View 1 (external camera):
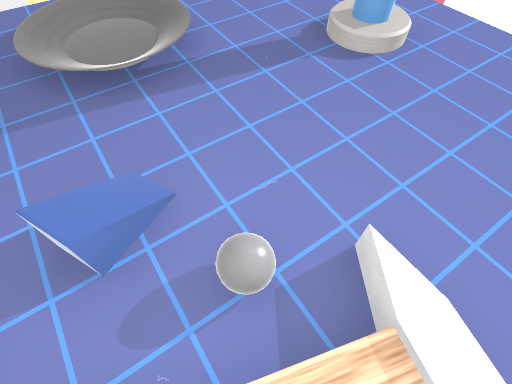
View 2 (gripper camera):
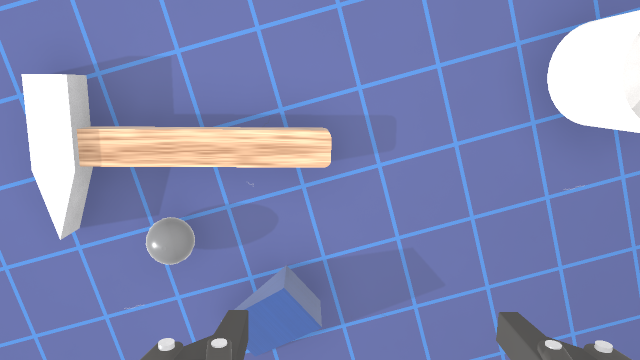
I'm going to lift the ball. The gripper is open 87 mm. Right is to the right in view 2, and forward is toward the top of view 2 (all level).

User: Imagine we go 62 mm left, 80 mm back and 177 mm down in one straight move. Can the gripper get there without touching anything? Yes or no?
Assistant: No
